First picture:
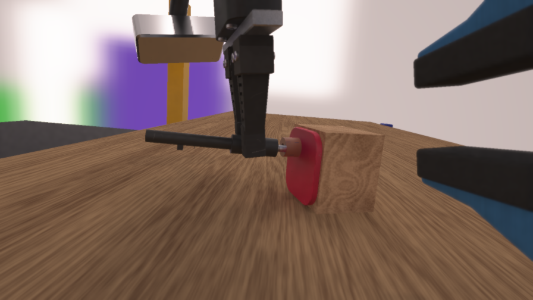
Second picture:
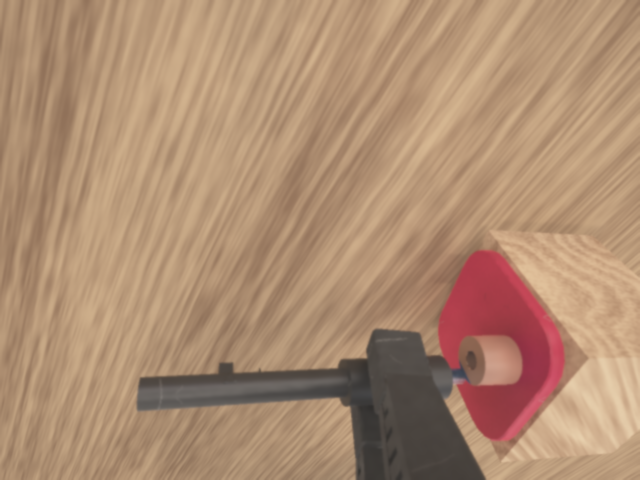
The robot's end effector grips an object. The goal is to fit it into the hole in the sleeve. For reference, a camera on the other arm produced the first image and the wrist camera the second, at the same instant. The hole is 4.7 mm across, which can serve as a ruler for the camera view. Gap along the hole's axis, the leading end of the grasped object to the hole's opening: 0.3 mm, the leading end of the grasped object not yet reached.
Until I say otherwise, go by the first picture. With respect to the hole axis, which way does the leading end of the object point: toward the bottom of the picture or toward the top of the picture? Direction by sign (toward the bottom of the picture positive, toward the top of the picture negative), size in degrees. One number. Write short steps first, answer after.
Leading end at [285, 148]
50 mm back along its center line: [201, 140]
If it were straight, that would be at [200, 146]
The difference has a component of 5.8 px toward the top of the picture
At about 1.8 px/mm, that's 5.8 / 1.8 = 3.2 mm
Its rear end leans asin(3.2 / 50) = 4° that way, so its leading end points toward the bottom of the picture
So: 4

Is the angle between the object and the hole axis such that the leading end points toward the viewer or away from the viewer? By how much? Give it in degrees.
2° toward

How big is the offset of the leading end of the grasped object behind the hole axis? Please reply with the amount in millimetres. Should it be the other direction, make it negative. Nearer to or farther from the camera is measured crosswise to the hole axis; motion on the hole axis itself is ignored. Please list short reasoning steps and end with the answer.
The first picture: leading end at [285, 148], hole at [282, 147]
The second picture: leading end at [461, 375], hole at [471, 360]
Let g be the gap along the axis, d the offset away from the first picture's camera, and s the offset downward in the first picture
s ≈ 1.1 mm
In the first picture it looks -1.9 mm out along the axis: 0.94 g + 0.34 d = -1.9
In the second picture it looks 3.9 mm across the axis (down is positive): -0.72 d - 0.69 s = 3.9
Solving: g = 0.3 mm, d = -6.5 mm
So: -6.5

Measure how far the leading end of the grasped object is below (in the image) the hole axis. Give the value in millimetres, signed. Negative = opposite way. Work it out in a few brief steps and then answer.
Leading end at [285, 148], hole at [282, 147]
Gap along the axis ≈ 0.3 mm
Pushed straight in, it lands at [286, 148]
Its miss has a component of 1.8 px toward the bottom of the picture
Scale that way ≈ 1.63 px/mm
Offset = 1.8 / 1.63 = 1.1 mm
So: 1.1
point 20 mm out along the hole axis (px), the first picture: [251, 146]
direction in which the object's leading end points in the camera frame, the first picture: [0.97, 0.09, 0.24]
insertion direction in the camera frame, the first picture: [0.96, 0.03, 0.28]
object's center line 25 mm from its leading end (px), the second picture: [374, 380]
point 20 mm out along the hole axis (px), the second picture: [398, 361]
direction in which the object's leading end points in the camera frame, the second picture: [0.96, 0.05, 0.29]
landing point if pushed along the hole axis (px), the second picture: [462, 375]

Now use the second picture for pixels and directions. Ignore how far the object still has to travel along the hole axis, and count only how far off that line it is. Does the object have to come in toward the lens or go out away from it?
in

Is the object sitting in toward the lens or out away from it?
out
